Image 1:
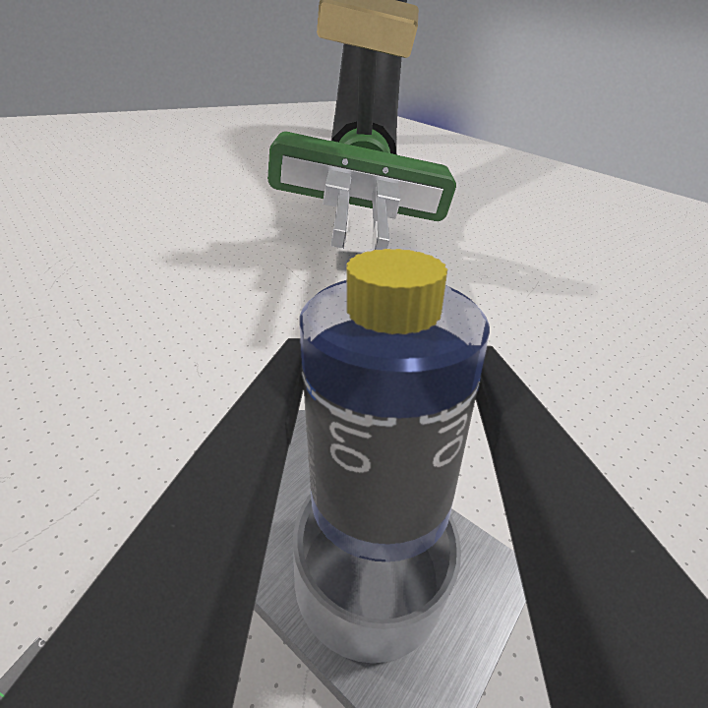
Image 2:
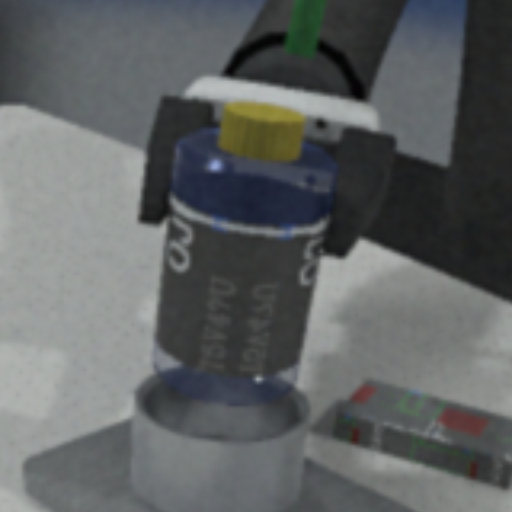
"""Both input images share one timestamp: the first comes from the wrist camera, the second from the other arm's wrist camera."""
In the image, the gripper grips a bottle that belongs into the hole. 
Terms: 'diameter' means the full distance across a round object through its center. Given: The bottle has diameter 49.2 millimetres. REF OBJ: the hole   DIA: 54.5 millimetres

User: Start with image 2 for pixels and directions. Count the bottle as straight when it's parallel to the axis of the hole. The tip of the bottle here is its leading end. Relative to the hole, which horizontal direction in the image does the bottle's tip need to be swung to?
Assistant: Right
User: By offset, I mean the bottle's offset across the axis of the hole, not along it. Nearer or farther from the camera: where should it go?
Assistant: farther
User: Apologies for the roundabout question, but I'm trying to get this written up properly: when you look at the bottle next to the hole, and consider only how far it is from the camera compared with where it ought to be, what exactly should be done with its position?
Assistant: Move it farther from the camera
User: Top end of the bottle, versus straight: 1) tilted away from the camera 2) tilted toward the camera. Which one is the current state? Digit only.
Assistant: 2
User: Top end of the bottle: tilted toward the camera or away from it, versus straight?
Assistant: Toward
